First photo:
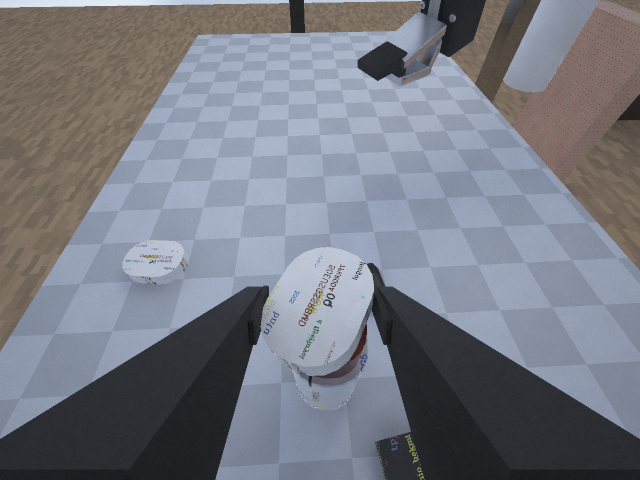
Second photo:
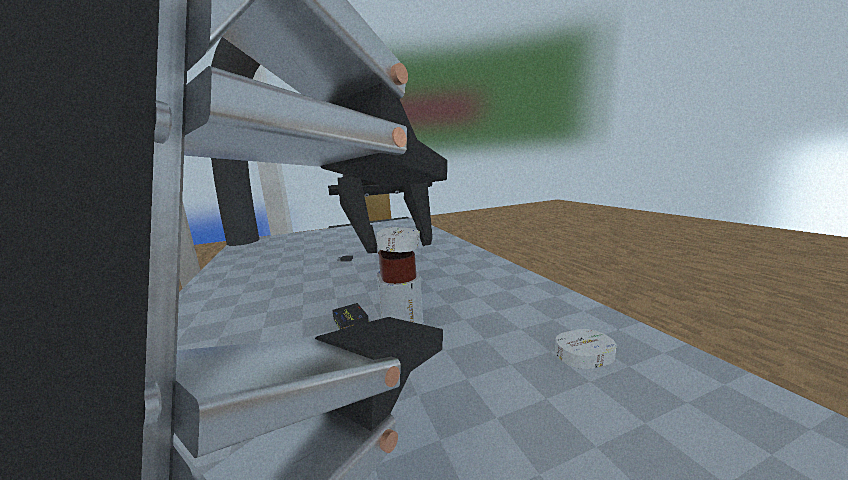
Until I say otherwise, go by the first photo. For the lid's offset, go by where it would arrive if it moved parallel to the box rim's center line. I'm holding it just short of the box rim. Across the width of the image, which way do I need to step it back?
To the right.

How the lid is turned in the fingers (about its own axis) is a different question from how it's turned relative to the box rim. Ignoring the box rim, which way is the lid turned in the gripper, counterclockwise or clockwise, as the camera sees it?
It's turned clockwise in the gripper.

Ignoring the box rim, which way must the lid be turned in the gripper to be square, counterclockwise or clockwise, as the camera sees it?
It must be turned counterclockwise in the gripper.

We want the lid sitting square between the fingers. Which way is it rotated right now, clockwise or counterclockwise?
Right now it's rotated clockwise, by 26°.

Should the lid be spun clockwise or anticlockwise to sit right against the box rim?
anticlockwise

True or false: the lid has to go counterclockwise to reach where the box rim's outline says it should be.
True.

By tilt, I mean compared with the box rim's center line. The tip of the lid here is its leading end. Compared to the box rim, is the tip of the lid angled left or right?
Right.

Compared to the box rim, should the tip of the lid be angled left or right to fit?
Left.

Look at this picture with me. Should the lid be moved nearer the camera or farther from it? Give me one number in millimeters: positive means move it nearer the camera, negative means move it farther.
-3.0 mm

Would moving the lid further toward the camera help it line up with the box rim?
No

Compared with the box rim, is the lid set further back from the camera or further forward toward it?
Further forward
